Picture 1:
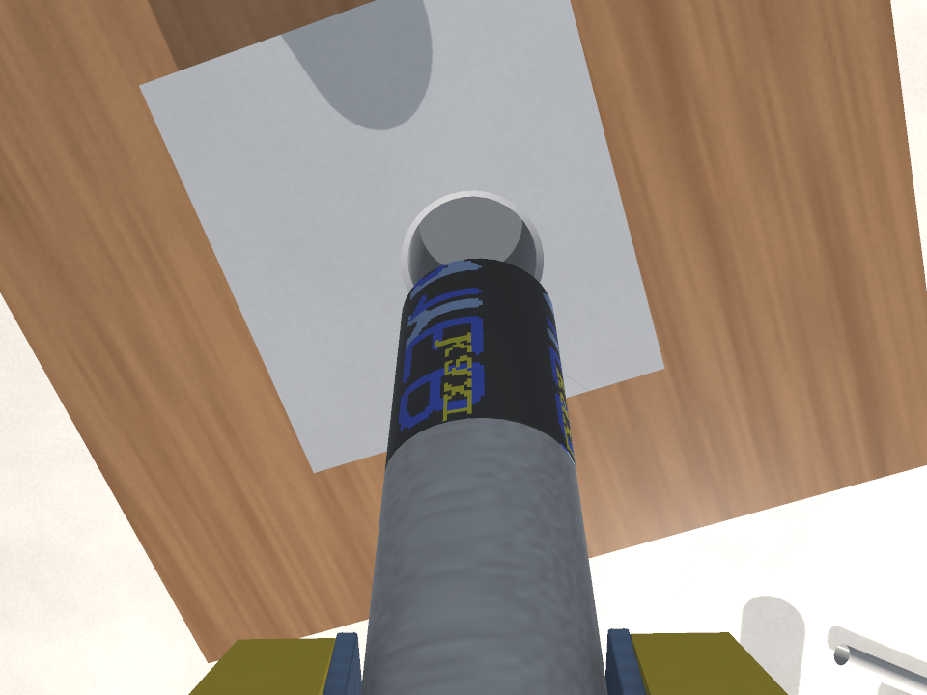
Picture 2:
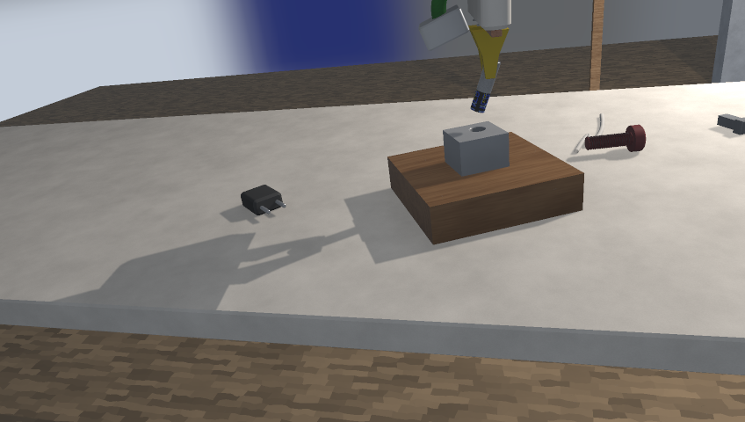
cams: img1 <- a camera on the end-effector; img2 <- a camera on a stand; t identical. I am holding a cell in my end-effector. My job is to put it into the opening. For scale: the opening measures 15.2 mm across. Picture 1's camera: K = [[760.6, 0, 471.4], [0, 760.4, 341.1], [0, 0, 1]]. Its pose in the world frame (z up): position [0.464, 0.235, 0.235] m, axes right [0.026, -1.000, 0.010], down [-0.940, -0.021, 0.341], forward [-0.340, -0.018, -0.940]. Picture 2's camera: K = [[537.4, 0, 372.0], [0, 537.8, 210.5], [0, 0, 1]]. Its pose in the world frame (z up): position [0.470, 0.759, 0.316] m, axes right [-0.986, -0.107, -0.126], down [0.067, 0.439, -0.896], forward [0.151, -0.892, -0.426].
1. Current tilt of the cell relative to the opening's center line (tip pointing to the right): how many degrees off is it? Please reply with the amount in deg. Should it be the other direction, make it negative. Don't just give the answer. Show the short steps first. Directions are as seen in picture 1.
Tip at x=477, y=319
30 mm back along its center line: x=482, y=611
If it were straight, that would be at x=486, y=484
The difference has a component of 2.5 px to the left
At about 16.54 px/mm, that's 2.5 / 16.54 = 0.2 mm
Its tail end leans asin(0.2 / 30) = 0° that way
=> 0

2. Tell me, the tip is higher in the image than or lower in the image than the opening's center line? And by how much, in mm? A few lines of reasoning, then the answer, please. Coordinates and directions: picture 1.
Tip at x=477, y=319, opening at x=472, y=262
Gap along the axis ≈ 18.9 mm
Pushed straight in, it lands at x=475, y=268
Its miss has a component of 6.2 px toward the bottom of the picture
Scale that way ≈ 8.3 px/mm
Offset = 6.2 / 8.3 = 0.7 mm
=> Lower, 0.7 mm

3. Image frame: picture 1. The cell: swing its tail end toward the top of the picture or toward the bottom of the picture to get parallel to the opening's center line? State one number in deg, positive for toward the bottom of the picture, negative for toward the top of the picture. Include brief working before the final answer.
Tip at x=477, y=319
30 mm back along its center line: x=482, y=611
If it were straight, that would be at x=486, y=484
The difference has a component of 144.6 px toward the bottom of the picture
At about 14.0 px/mm, that's 144.6 / 14.0 = 10.3 mm
Its tail end leans asin(10.3 / 30) = 20° that way, so its tip points toward the top of the picture
=> -20
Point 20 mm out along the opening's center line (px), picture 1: x=474, y=315
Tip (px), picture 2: x=477, y=110
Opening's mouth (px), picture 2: x=477, y=129
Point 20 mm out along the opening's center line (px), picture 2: x=476, y=109
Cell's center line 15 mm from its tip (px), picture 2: x=482, y=95
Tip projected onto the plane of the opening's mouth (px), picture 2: x=478, y=129
